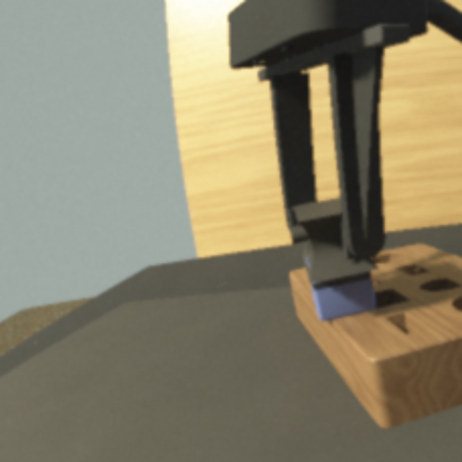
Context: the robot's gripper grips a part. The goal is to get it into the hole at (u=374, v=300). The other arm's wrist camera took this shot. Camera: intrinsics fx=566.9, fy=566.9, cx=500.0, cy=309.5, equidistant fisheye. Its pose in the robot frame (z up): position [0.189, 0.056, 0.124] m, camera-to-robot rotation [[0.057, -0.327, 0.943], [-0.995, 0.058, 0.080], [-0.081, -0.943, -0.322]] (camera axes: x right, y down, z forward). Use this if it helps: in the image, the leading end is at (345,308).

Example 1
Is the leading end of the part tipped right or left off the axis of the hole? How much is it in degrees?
right, 1°
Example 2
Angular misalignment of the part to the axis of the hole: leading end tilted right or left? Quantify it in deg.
right, 1°
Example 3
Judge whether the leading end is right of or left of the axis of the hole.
left
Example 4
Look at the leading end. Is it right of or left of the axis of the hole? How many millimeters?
left, 13.5 mm
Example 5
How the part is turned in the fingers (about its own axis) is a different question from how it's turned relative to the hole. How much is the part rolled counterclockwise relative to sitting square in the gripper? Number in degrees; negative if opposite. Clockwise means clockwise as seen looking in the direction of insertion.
-20
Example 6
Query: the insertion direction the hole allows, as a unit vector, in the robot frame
[0.00, 0.00, -1.00]
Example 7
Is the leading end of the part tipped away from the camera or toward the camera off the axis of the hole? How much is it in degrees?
0°
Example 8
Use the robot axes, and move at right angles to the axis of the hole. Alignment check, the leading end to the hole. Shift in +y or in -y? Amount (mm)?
-y, 10.8 mm
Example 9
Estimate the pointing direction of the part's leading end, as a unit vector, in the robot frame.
[0.01, -0.02, -1.00]
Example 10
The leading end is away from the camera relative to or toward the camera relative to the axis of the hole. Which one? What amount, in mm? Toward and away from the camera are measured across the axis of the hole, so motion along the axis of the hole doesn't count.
Hard to tell from this view: probably between 11.0 mm toward and 3.0 mm away. A closer look or another angle would help.
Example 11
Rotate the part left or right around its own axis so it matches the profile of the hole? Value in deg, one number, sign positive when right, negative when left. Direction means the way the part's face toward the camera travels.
8
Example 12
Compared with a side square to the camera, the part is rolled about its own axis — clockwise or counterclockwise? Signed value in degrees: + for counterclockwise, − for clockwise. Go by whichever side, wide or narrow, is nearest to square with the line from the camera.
4
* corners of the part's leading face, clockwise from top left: (317,306), (367,295), (376,309), (321,322)
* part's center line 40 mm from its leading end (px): (329,218)
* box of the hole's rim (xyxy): [339, 288, 412, 314]
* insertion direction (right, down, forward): [0.08, 0.94, 0.32]
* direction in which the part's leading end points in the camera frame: [0.10, 0.94, 0.33]
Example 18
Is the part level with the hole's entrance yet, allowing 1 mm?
yes
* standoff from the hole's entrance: 0.4 mm
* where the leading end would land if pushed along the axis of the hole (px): (345,309)
